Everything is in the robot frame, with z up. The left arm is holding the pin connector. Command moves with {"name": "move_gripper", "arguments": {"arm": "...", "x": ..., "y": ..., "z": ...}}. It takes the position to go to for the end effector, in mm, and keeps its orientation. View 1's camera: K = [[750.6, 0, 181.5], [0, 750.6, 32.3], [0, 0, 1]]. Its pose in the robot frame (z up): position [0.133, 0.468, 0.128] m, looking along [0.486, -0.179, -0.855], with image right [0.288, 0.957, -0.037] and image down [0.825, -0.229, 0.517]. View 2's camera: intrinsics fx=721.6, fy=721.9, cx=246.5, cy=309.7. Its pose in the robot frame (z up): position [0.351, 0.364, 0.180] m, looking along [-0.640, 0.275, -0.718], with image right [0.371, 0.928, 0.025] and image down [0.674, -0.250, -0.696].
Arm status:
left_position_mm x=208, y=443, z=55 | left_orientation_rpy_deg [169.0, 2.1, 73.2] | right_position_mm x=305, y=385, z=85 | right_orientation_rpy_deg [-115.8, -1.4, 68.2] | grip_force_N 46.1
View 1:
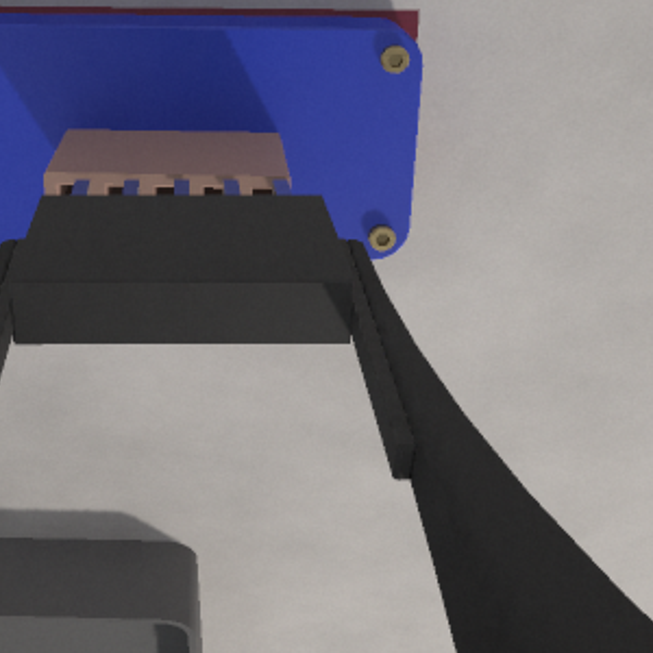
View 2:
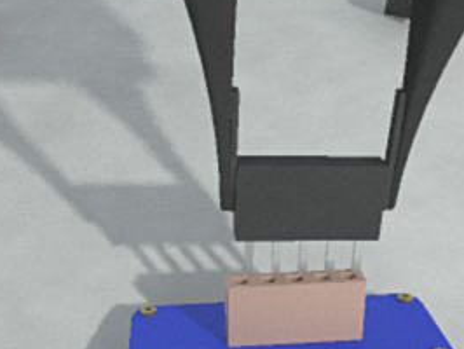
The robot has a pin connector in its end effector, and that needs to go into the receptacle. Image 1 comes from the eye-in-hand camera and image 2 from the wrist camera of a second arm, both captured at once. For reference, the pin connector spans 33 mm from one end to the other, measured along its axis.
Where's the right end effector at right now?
x=305, y=385, z=85

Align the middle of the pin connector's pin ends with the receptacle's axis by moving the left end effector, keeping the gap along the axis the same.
{"name": "move_gripper", "arguments": {"arm": "left", "x": 210, "y": 440, "z": 56}}

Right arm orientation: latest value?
[-115.8, -1.4, 68.2]
